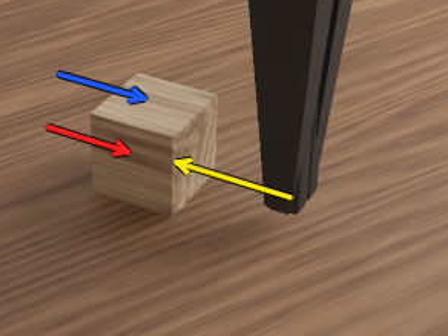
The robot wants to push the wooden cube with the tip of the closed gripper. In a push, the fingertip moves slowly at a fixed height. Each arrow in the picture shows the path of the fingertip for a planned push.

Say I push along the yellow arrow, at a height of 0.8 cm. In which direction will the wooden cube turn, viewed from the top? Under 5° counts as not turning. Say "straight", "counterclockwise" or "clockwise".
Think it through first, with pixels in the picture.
The push goes from [290, 197] to [176, 162].
In the picture, it goes mostly left.
The center of mass is at [154, 143]. Projected to the push's height, it's at [154, 155].
The push's line passes through the center of mass.
Pushing left, through the center of mass, slides it with almost no turn.
Answer: straight
